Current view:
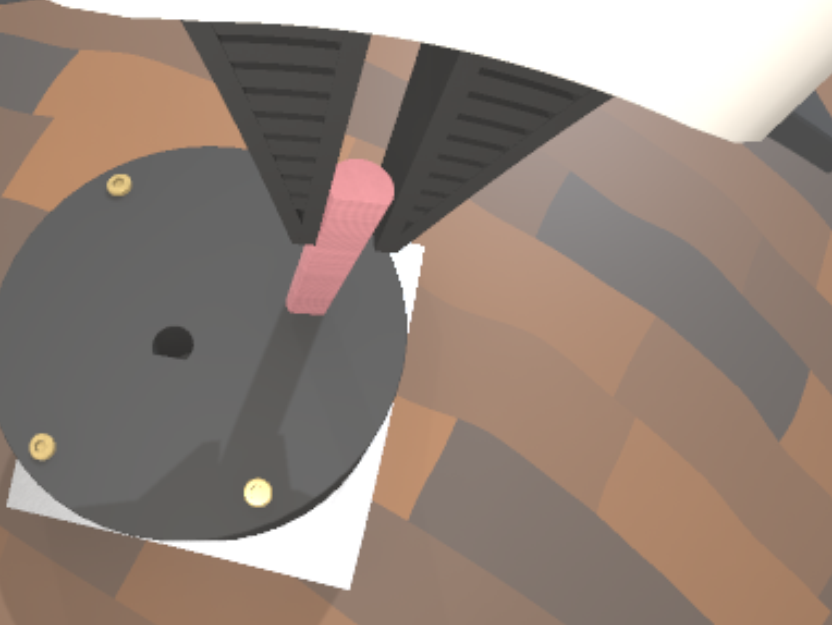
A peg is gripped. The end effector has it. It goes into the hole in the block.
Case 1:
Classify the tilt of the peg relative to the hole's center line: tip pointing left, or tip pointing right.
Left

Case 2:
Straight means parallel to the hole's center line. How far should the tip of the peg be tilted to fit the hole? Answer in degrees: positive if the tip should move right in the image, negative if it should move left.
+7°

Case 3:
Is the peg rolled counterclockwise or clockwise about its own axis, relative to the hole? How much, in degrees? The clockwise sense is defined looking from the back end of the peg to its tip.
Counterclockwise, 12 degrees

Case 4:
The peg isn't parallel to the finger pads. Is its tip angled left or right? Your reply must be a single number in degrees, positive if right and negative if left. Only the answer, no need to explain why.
0

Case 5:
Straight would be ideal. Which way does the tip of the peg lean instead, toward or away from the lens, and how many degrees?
Away from the lens, 7°

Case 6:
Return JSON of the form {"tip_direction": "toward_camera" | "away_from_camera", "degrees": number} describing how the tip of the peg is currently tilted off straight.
{"tip_direction": "away_from_camera", "degrees": 7}

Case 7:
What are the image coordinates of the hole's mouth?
[172, 345]

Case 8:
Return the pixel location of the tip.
[307, 302]

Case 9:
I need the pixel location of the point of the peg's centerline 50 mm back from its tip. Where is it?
[347, 216]

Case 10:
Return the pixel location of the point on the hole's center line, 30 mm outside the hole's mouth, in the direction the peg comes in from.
[140, 301]

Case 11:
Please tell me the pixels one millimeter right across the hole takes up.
4.0

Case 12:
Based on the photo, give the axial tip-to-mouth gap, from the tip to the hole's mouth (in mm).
2 mm

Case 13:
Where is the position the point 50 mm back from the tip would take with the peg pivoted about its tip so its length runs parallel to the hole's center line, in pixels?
[302, 196]

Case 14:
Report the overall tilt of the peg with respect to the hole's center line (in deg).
9 degrees
